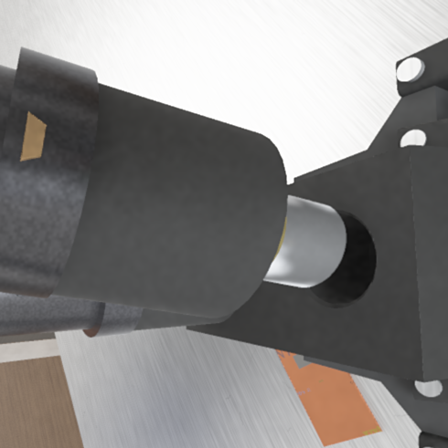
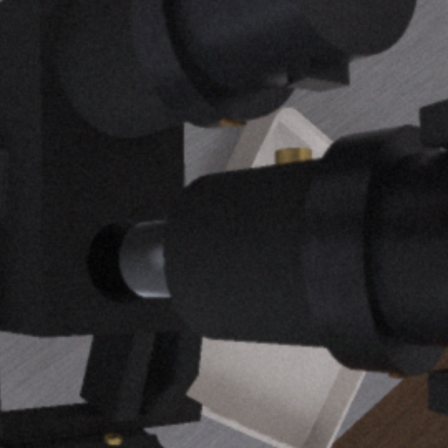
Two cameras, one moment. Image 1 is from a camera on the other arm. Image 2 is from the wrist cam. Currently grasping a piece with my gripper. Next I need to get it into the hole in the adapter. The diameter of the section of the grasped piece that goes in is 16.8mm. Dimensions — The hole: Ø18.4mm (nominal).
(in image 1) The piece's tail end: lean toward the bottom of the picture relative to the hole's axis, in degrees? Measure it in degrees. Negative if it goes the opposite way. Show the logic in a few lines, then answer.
Leading end at [311, 246]
50 mm back along its center line: [67, 191]
If it were straight, that would be at [63, 253]
The difference has a component of 62.3 px toward the top of the picture
At about 6.16 px/mm, that's 62.3 / 6.16 = 10.1 mm
Its tail end leans asin(10.1 / 50) = 12° that way, so its leading end points toward the bottom of the picture
Answer: -12
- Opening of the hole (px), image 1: [331, 259]
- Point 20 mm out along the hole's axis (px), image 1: [247, 262]
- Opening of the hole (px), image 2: [123, 260]
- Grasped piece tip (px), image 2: [144, 259]
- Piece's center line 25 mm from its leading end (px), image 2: [235, 256]
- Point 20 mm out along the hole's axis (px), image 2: [176, 258]
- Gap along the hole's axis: 4.5 mm
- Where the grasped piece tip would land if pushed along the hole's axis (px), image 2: [133, 259]
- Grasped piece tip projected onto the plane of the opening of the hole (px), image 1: [329, 245]
